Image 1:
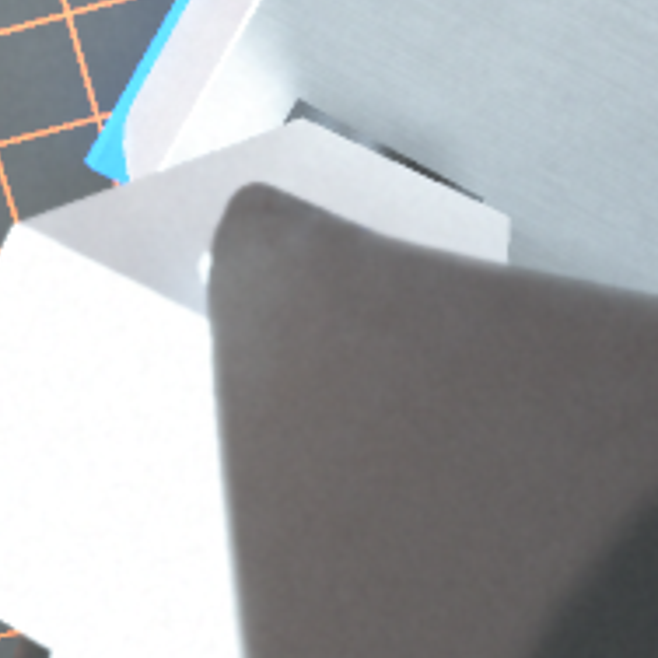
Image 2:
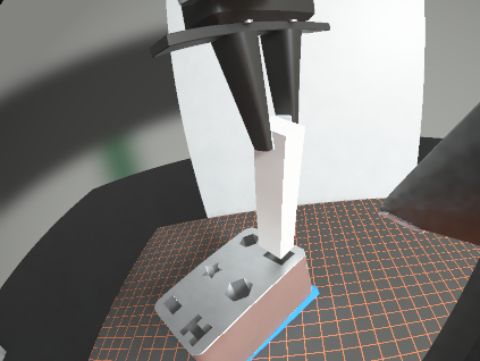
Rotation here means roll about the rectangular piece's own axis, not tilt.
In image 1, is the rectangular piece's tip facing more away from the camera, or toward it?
Away
